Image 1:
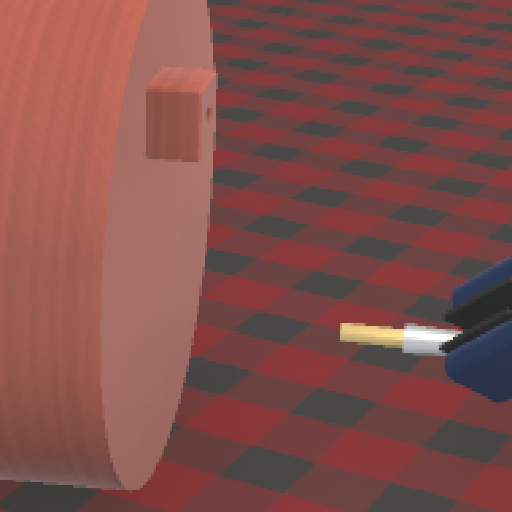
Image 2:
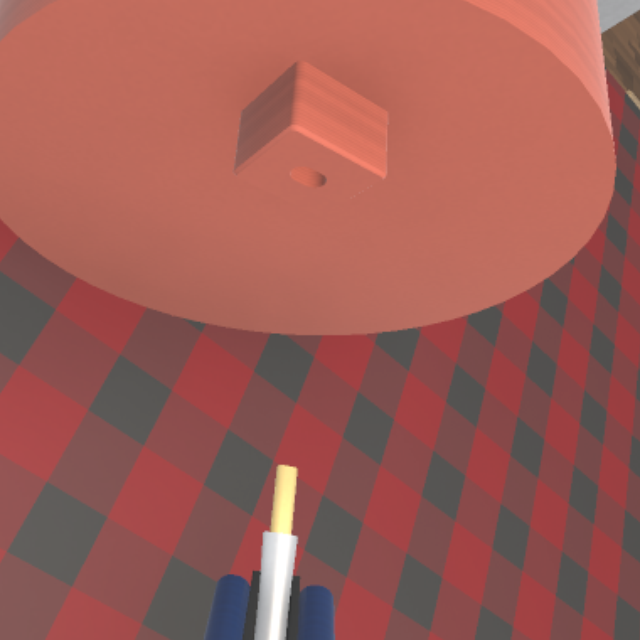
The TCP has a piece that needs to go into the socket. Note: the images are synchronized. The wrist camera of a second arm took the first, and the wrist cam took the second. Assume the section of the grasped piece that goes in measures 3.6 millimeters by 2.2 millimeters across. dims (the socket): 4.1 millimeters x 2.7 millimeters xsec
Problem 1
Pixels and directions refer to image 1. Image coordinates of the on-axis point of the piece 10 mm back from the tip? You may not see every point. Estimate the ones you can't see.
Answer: (398, 337)
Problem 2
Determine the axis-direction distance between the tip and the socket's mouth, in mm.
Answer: 18.0
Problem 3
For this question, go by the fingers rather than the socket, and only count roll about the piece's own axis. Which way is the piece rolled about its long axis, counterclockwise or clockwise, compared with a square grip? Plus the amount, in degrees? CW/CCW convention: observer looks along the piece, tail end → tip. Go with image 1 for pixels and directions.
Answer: 20° clockwise
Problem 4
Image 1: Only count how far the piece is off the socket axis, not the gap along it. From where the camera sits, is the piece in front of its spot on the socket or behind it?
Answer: behind
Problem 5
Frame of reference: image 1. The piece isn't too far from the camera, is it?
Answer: Yes, it is.
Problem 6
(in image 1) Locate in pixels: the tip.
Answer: (340, 332)
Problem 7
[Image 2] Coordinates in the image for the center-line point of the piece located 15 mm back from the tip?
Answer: (278, 559)
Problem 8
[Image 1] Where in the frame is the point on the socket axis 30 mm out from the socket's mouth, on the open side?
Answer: (414, 131)
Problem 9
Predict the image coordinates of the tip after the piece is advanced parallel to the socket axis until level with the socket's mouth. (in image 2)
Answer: (295, 367)
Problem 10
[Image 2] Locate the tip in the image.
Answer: (287, 467)
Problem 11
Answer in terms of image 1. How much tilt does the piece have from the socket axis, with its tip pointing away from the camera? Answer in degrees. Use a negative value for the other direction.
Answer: 1
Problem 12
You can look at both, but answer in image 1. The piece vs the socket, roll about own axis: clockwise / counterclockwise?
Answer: Counterclockwise
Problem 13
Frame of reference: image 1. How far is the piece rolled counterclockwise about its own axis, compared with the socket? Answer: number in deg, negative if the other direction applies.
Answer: 16
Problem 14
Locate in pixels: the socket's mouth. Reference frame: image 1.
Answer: (208, 115)
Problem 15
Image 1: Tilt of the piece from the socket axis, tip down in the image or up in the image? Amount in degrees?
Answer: 1° up
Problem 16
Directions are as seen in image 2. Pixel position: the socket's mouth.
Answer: (308, 177)
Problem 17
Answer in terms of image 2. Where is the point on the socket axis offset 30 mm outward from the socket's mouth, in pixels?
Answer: (284, 469)
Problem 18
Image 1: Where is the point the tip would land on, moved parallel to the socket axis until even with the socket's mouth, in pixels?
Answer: (237, 323)
